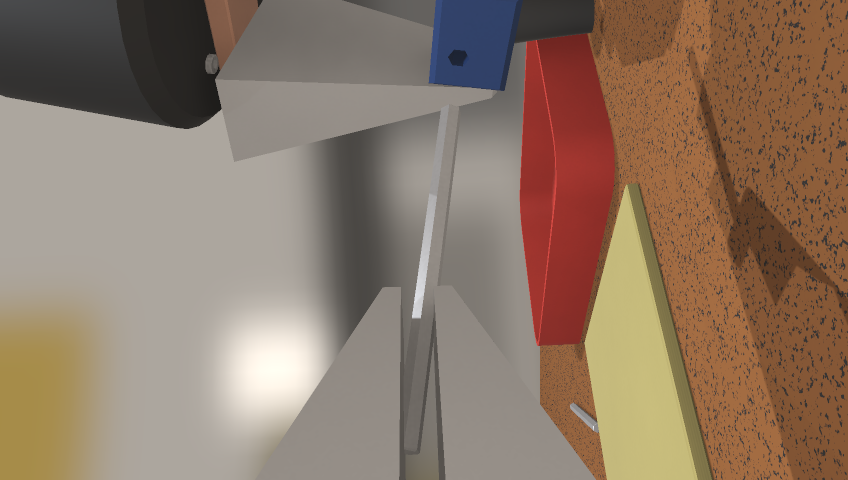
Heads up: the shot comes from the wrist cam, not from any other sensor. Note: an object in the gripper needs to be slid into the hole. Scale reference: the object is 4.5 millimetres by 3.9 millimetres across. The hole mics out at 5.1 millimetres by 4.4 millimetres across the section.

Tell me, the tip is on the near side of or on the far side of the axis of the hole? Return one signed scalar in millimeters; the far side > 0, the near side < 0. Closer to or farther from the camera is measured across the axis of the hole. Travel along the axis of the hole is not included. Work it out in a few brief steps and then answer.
Tip at (451, 110), hole at (458, 58)
Gap along the axis ≈ 18.2 mm
Pushed straight in, it lands at (455, 58)
Its miss has a component of 0.6 px to the far side
Scale that way ≈ 3.57 px/mm
Offset = 0.6 / 3.57 = 0.2 mm
Final answer: 0.2
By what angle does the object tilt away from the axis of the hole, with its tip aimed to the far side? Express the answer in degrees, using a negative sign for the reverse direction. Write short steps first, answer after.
If it were straight, the object would be seen about 41° from end-on
It's seen about 49° from end-on
Its rear end leans 49 - 41 = 8° to the far side, so its tip points to the near side
Final answer: -8
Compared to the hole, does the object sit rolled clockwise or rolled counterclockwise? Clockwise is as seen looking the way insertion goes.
Clockwise
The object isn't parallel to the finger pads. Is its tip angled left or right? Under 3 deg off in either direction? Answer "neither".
Right
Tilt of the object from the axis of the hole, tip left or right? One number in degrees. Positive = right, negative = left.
2
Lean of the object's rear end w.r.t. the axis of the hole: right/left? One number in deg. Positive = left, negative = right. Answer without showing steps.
2
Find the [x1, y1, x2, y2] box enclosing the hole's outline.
[448, 49, 468, 66]
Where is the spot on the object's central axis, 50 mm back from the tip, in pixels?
(423, 323)
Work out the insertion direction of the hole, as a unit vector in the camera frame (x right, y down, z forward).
[0.09, -0.79, 0.61]
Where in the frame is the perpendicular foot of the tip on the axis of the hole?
(454, 109)
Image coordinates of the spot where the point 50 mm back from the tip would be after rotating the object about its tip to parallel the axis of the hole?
(433, 305)
